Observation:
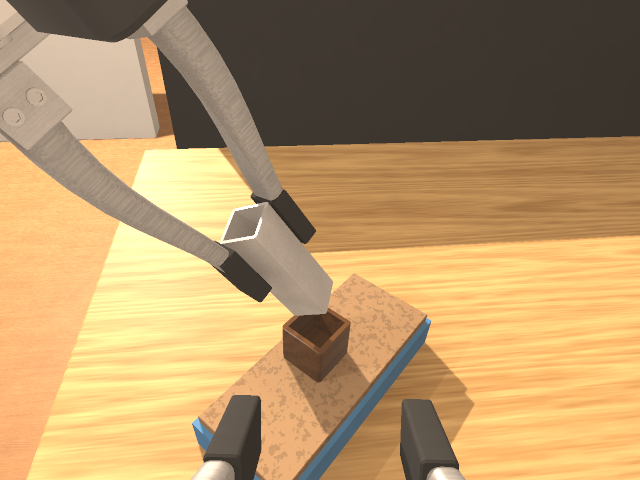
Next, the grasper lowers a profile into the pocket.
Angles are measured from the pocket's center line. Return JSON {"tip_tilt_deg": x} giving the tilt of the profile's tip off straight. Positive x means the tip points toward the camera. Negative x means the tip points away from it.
{"tip_tilt_deg": -9}

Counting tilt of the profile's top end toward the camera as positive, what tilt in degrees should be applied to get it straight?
-9°

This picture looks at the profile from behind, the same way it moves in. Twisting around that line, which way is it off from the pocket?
Counterclockwise.

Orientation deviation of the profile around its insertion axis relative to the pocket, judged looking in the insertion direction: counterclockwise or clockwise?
counterclockwise

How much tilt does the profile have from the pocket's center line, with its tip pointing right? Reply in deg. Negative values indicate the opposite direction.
29

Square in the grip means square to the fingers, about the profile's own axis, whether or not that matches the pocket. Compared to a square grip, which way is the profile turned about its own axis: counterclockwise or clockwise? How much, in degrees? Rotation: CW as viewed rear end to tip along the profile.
counterclockwise, 28°

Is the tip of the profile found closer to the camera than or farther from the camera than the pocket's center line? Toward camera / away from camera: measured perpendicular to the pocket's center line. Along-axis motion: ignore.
farther

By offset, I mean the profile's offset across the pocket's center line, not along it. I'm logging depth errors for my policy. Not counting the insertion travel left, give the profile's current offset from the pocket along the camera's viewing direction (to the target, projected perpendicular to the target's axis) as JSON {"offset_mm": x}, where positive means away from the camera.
{"offset_mm": 4.1}

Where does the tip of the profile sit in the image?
(313,297)

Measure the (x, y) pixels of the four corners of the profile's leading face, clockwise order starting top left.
(301,283), (333,280), (326,313), (293,315)

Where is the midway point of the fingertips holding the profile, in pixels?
(277,260)

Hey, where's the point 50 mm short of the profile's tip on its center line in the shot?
(261,241)

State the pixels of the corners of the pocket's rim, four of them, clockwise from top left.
(288,326), (314,302), (345,322), (319,348)

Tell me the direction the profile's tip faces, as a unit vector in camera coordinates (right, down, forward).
[0.46, 0.59, 0.66]

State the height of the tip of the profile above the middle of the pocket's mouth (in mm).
16.7 mm

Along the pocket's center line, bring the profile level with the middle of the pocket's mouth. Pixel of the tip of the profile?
(312,318)
